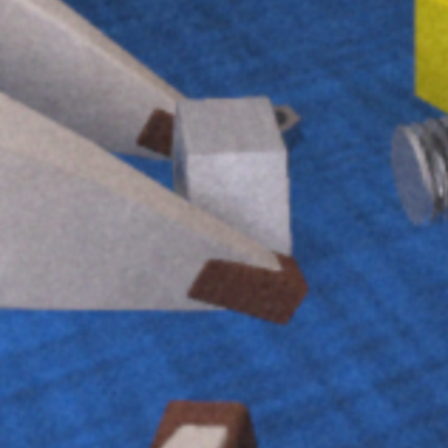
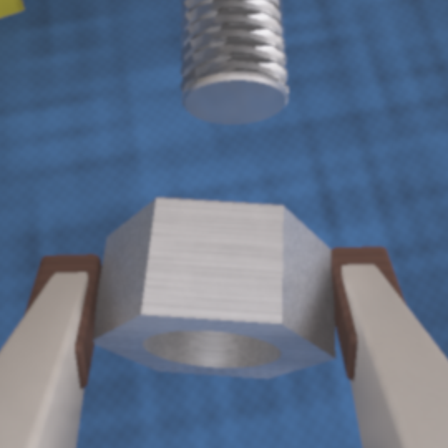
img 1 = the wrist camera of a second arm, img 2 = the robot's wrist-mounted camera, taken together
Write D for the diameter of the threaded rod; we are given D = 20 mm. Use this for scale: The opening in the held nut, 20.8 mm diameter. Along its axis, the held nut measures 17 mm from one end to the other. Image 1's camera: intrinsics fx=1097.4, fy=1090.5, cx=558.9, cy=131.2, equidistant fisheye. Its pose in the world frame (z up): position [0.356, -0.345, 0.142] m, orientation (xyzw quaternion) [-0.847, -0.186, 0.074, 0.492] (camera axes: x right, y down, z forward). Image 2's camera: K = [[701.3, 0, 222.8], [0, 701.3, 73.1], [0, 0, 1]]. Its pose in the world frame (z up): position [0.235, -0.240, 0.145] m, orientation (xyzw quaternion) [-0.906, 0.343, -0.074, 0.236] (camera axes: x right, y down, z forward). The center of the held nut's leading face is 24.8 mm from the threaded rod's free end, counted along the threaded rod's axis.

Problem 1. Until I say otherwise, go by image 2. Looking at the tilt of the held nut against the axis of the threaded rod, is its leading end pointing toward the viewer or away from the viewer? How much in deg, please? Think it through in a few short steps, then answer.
Leading end at (219, 242)
10 mm back along its center line: (215, 303)
If it were straight, that would be at (221, 305)
The difference has a component of 1.5 px toward the viewer
At about 1.22 px/mm, that's 1.5 / 1.22 = 1.2 mm
Its back end leans asin(1.2 / 10) = 7° that way, so its leading end points away from the viewer
Answer: away, 7 deg
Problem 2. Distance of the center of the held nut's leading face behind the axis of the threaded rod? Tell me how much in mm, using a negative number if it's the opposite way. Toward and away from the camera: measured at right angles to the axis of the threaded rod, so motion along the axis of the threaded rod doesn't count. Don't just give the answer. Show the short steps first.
Image 2: leading end at (219, 242), threaded rod at (235, 103)
Image 1: leading end at (273, 198), threaded rod at (407, 176)
Let g be the gap along the axis, d the offset away from image 2's camera, and s the offset to the right in image 2
s ≈ -3.4 mm
In image 2 it looks 22.6 mm out along the axis: 0.9 g + 0.44 d + 0.01 s = 22.6
In image 1 it looks -1.3 mm across the axis (down is positive): 0.82 d + 0.58 s = -1.3
Solving: g = 24.7 mm, d = 0.8 mm
Answer: 0.8
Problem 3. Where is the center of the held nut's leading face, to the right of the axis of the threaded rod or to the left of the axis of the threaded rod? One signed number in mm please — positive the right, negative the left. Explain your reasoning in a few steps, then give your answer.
Leading end at (219, 242), threaded rod at (235, 103)
Gap along the axis ≈ 24.8 mm
Pushed straight on, it lands at (216, 106)
Its miss has a component of 19.1 px to the left
Scale that way ≈ 5.55 px/mm
Offset = 19.1 / 5.55 = 3.4 mm
Answer: -3.4
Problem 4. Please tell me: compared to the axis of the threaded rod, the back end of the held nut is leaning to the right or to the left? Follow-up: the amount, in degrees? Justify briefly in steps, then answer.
Leading end at (219, 242)
10 mm back along its center line: (215, 303)
If it were straight, that would be at (221, 305)
The difference has a component of 5.6 px to the left
At about 6.4 px/mm, that's 5.6 / 6.4 = 0.9 mm
Its back end leans asin(0.9 / 10) = 5° that way, so its leading end points to the right
Answer: left, 5 deg
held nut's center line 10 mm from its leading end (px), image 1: (219, 201)
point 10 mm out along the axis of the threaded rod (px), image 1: (356, 187)
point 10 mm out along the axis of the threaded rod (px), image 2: (237, 155)
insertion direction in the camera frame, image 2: [-0.03, -0.88, 0.48]
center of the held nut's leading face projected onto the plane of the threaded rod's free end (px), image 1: (401, 171)
